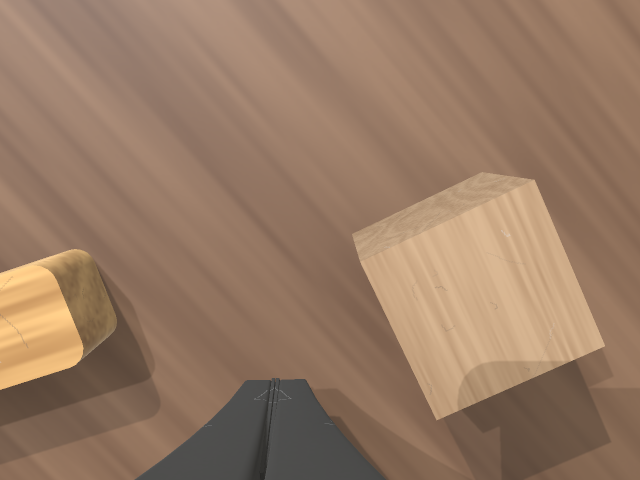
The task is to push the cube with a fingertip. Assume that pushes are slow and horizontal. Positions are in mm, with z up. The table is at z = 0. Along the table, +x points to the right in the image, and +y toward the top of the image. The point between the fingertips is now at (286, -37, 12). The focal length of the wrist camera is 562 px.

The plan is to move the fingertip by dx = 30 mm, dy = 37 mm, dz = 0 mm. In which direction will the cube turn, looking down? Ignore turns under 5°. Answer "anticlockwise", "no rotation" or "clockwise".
clockwise
